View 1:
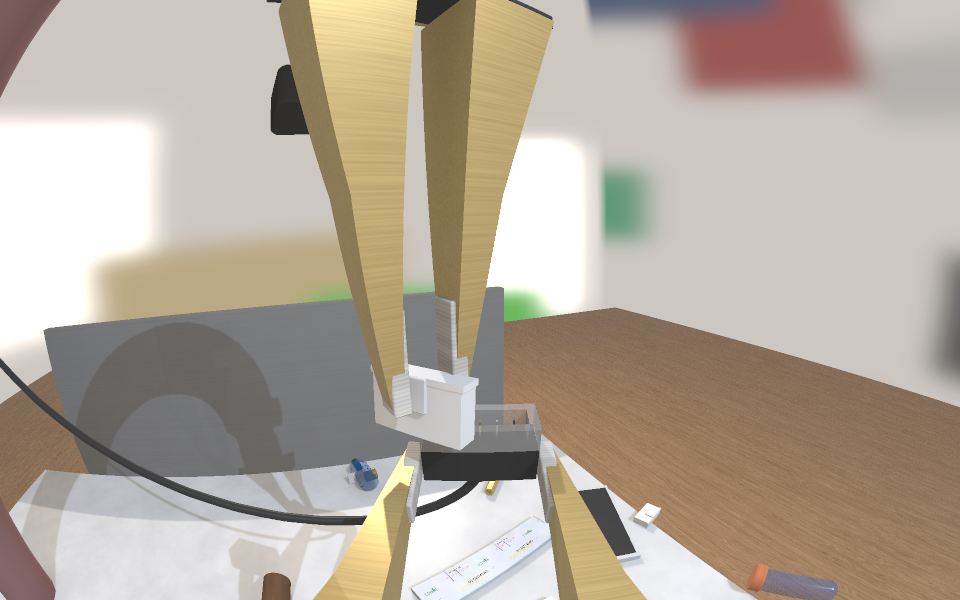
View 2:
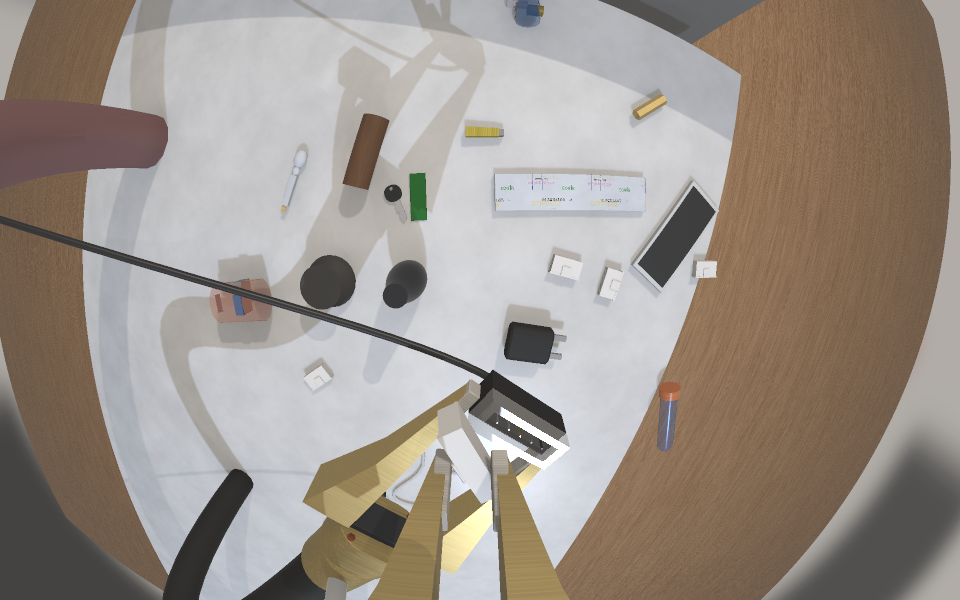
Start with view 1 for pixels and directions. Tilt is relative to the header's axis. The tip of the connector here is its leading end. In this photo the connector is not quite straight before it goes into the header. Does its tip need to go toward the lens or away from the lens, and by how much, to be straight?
Away from the lens, 11.6°
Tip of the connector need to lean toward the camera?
No
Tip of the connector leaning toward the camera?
Yes
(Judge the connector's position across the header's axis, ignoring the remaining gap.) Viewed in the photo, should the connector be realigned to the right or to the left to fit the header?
Right
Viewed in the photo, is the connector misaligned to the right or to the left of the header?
Left
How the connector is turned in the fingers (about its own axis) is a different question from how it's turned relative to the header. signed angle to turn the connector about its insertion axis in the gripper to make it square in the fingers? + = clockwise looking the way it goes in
+26.1°
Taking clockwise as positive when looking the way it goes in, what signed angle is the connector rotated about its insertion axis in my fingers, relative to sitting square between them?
-26.1°
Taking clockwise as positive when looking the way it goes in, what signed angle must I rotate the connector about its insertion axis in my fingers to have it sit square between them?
26.1°
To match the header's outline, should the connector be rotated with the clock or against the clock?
against
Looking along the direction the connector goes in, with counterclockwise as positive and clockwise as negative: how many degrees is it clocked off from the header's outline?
-28.3°
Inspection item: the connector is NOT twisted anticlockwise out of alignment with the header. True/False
True
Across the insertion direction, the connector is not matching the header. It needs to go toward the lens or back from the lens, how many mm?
Back from the lens, 9.7 mm.
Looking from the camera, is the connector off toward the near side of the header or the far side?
Near side
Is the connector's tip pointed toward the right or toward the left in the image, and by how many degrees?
Toward the left, 3.0°
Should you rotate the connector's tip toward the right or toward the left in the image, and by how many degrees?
Toward the right, 3.0°
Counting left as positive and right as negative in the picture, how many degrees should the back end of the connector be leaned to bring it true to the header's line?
3.0°
